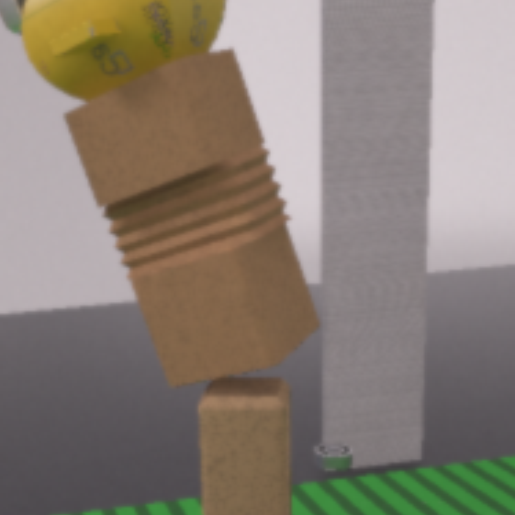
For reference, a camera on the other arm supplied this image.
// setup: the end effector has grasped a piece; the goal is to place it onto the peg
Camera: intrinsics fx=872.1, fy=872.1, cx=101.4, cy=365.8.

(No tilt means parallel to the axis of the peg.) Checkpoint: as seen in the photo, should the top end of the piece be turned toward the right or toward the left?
right

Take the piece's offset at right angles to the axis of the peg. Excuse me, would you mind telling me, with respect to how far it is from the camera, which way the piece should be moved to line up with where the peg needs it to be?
Nearer the camera

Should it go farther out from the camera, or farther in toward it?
Farther in toward the camera, 6 mm.
